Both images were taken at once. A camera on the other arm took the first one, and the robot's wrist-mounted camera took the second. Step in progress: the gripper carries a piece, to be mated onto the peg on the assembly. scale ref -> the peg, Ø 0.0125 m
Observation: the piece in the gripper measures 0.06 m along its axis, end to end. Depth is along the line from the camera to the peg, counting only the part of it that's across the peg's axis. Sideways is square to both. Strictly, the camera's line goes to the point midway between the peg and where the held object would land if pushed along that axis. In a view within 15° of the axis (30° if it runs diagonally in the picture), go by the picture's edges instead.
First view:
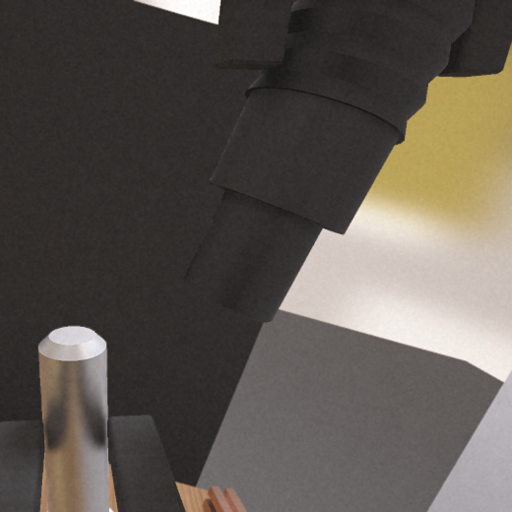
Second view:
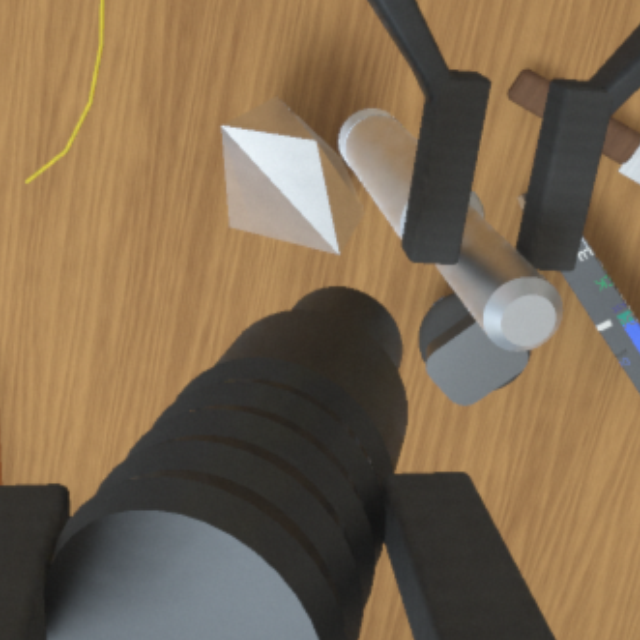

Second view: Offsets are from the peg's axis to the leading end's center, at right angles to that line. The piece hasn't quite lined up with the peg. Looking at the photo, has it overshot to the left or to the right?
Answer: It has overshot to the left.
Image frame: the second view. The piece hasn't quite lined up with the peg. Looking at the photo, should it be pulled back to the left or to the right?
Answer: It should be pulled back to the right.
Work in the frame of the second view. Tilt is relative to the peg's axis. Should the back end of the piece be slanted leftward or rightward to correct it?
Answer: It should be slanted rightward.
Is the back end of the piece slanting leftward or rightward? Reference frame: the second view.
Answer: It slants leftward.
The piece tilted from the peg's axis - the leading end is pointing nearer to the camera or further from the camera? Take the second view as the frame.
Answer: Further
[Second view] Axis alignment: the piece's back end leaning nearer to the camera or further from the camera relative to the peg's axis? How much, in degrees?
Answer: Nearer, 16 degrees
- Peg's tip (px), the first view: (72, 335)
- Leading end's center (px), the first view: (226, 299)
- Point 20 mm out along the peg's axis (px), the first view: (67, 225)
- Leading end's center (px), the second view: (342, 343)
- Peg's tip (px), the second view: (528, 320)
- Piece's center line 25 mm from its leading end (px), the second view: (296, 428)
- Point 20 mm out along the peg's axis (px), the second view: (590, 391)
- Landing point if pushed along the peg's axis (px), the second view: (336, 327)
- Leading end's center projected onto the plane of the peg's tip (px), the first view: (224, 322)
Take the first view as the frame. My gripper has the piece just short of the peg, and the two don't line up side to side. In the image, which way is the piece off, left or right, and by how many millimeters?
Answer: Right, 27.9 mm
